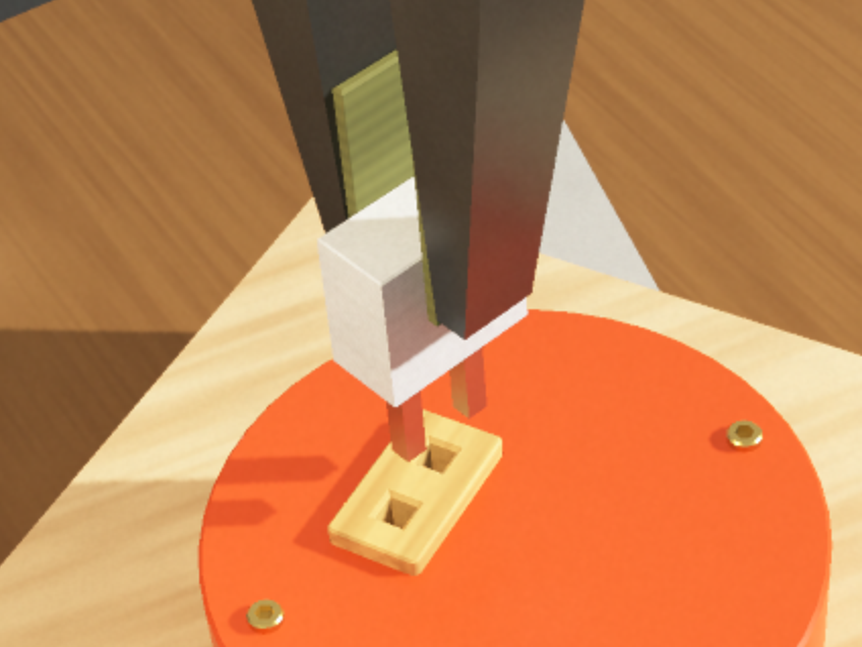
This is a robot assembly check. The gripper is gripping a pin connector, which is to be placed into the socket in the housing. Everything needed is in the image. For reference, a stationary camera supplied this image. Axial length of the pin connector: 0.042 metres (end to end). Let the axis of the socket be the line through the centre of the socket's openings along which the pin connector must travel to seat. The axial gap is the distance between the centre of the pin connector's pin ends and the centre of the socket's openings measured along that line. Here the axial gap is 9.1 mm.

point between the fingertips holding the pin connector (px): (428, 276)
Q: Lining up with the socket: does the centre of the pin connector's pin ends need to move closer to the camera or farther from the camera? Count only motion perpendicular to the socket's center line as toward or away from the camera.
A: closer
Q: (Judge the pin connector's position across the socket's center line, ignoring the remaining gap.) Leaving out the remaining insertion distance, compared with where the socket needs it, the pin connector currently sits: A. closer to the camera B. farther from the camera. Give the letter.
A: B
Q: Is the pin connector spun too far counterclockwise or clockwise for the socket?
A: Clockwise
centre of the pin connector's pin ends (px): (439, 428)
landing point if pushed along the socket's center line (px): (443, 469)
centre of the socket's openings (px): (415, 481)
